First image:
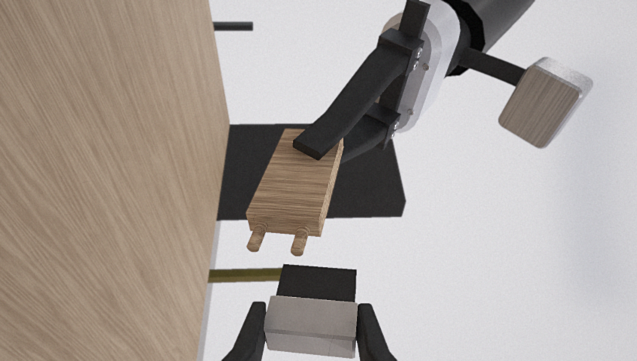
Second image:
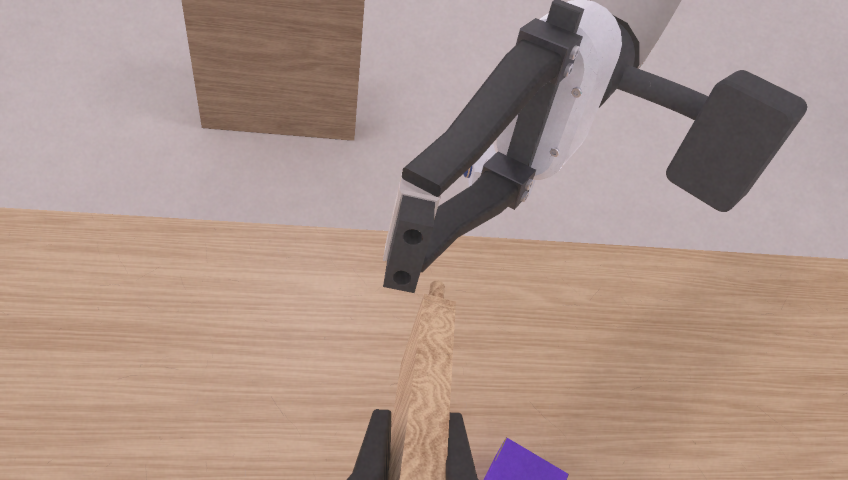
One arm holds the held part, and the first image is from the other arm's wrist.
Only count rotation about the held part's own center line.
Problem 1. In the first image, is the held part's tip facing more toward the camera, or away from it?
Toward
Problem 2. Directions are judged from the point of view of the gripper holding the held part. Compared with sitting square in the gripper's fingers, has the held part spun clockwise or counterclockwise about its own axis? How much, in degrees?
13 deg clockwise
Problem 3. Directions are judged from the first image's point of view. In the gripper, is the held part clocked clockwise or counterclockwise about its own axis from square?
Counterclockwise
